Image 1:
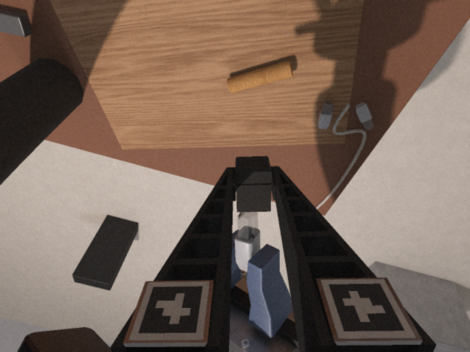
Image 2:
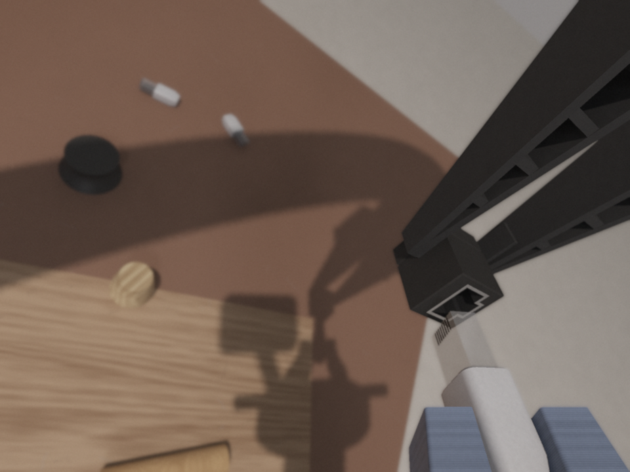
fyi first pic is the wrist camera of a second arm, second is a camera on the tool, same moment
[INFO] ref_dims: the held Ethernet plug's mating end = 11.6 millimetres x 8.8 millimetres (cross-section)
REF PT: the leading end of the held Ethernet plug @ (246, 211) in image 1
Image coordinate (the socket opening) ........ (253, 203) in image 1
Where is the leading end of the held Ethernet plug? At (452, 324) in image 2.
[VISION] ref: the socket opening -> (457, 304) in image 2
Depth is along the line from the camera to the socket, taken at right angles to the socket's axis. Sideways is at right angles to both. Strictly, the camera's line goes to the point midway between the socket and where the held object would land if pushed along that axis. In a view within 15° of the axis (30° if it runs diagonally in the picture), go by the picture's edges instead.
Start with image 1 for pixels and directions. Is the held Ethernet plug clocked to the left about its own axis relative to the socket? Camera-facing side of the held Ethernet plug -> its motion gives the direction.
yes
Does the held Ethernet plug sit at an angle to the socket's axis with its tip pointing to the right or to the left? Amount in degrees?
0 degrees
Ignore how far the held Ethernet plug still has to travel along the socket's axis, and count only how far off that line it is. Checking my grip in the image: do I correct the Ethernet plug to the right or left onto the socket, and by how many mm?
Right, 3 mm
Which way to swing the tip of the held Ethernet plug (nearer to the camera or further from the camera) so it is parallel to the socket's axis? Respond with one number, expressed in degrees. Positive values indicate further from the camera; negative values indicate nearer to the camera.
0
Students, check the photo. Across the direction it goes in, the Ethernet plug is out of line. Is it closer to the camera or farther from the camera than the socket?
Farther
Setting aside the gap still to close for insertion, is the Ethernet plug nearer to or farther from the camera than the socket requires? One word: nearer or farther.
farther
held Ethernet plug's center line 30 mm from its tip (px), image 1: (248, 253)
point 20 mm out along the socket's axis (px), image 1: (253, 233)
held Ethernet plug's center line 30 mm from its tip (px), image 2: (499, 453)
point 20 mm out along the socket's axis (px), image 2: (485, 375)
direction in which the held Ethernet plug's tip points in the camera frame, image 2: [-0.07, -0.69, 0.72]
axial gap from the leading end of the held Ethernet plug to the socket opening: 7 mm
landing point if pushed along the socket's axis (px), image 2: (444, 303)
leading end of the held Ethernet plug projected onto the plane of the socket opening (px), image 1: (246, 201)
